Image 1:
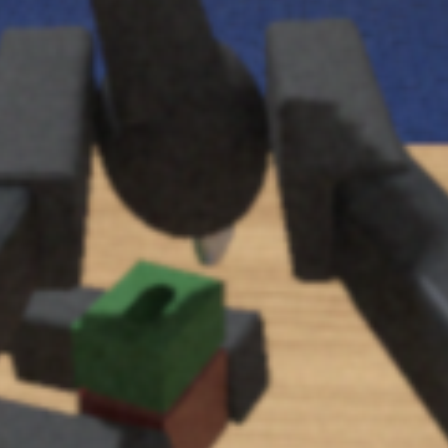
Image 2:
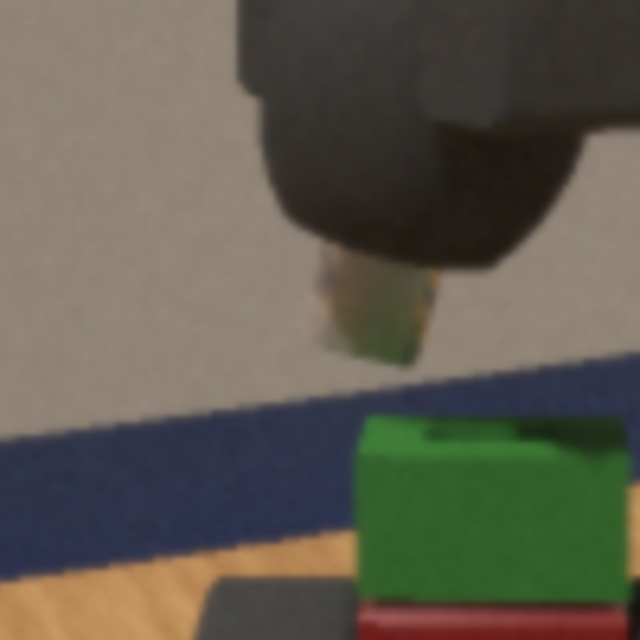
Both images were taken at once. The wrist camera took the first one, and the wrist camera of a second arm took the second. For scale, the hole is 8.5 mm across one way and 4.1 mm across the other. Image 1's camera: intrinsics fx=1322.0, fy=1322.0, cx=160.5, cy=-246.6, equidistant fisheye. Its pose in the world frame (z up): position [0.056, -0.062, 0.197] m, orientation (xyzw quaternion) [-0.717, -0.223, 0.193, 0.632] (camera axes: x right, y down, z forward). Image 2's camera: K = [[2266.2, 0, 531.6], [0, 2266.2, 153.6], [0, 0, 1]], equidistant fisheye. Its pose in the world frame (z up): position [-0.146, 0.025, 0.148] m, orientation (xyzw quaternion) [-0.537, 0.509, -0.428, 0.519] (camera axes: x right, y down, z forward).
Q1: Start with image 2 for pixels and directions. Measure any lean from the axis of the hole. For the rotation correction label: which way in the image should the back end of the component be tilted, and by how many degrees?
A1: Left, 15°

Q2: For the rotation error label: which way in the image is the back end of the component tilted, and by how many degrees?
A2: Right, 15°

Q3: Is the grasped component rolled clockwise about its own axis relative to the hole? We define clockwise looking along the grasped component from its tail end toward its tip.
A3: no

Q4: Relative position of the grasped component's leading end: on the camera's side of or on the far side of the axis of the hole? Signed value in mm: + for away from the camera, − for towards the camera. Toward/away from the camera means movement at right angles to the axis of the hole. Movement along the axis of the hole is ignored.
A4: 4.6

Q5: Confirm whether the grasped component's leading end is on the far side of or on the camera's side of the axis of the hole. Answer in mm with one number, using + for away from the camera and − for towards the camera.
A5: 4.6

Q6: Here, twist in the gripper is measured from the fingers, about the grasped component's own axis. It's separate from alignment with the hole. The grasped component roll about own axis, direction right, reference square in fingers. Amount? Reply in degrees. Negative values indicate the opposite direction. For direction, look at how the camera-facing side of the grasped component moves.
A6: -20

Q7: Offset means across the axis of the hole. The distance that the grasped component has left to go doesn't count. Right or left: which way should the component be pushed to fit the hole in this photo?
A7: It should be pushed to the right.

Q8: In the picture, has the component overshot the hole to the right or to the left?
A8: It has overshot to the left.
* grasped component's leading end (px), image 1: (216, 245)
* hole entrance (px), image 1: (150, 303)
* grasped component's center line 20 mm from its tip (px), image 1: (176, 110)
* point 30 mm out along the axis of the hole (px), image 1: (141, 61)
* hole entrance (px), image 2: (494, 435)
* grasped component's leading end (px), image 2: (359, 350)
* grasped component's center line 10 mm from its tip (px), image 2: (399, 194)
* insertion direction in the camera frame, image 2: [0.00, 1.00, 0.09]
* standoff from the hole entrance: 4.2 mm
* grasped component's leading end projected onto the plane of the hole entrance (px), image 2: (359, 419)
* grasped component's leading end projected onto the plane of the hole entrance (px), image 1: (217, 275)

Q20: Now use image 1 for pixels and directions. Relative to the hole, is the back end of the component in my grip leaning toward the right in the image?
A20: No

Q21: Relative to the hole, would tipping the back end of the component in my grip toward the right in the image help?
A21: Yes
